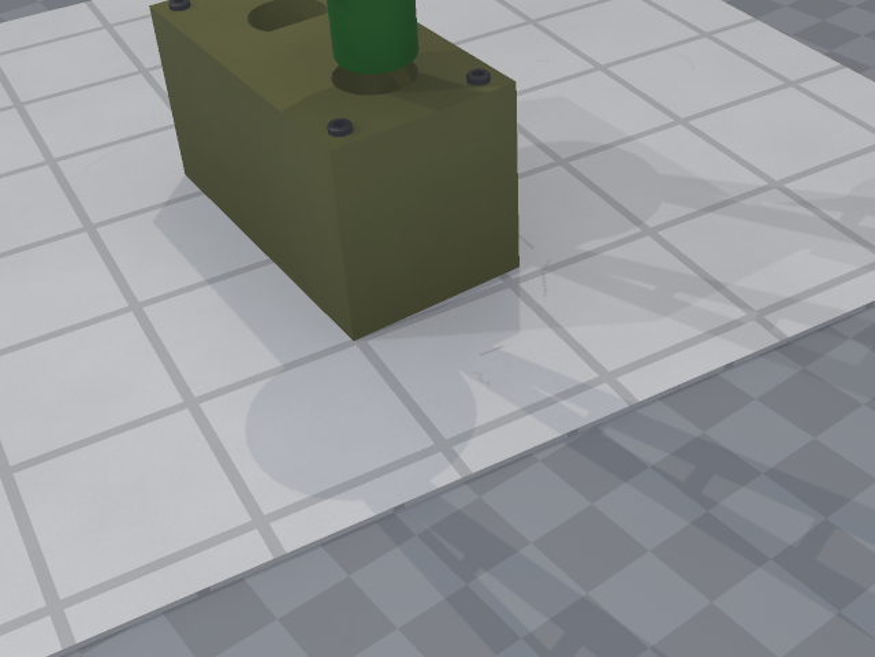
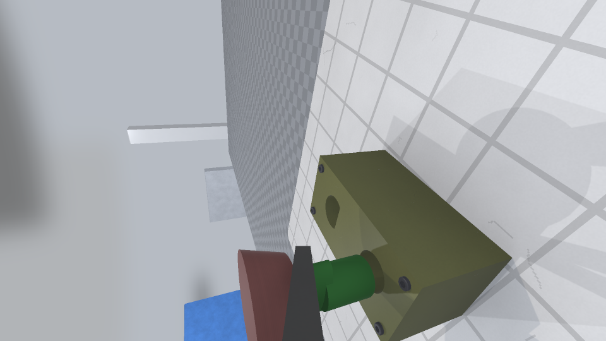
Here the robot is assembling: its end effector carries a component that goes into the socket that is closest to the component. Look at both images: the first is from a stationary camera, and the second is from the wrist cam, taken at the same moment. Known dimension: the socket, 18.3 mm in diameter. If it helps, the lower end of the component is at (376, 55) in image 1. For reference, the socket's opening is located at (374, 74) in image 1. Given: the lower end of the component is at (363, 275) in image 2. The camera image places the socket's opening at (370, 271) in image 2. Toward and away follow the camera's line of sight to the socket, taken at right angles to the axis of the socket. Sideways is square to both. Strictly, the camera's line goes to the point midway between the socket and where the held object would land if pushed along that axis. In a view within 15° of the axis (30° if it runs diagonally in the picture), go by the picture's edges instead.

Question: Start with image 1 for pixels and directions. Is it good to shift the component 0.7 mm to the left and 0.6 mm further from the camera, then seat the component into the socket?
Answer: Yes. It's already straight, so go ahead.
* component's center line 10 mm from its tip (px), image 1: (372, 9)
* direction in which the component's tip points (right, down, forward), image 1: [0.06, 0.78, 0.62]
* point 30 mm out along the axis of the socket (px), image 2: (307, 289)
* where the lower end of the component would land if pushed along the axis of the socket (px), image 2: (372, 272)
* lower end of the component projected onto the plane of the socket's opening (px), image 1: (378, 75)

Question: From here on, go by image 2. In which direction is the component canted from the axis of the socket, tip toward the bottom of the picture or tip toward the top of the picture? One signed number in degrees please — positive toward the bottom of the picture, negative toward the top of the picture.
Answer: 0
